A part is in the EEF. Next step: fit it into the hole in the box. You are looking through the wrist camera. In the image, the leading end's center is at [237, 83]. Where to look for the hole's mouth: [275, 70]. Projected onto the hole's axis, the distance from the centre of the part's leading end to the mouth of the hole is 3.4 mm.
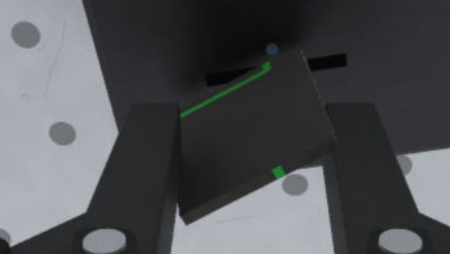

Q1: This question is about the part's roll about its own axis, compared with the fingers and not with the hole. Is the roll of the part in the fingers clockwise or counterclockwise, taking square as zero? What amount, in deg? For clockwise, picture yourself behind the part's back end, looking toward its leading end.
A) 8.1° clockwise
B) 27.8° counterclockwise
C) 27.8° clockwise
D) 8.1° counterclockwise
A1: B
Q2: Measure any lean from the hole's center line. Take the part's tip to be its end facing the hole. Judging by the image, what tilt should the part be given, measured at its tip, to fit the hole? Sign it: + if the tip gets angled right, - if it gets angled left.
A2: 6.0°
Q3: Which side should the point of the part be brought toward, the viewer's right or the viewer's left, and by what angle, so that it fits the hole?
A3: The viewer's right, 6.0°
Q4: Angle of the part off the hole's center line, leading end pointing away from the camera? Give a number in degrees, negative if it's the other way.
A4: 0.8
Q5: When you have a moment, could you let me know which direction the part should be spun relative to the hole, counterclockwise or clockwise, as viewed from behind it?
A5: Clockwise
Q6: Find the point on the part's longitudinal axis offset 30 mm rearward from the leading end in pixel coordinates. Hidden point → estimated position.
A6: [257, 175]
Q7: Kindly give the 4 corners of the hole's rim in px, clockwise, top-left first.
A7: [204, 74], [346, 53], [347, 66], [206, 87]
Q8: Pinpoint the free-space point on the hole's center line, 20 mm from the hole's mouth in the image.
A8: [278, 126]
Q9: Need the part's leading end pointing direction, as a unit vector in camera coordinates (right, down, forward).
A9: [-0.11, -0.50, 0.86]
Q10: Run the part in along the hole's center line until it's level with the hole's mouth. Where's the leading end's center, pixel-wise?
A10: [237, 75]
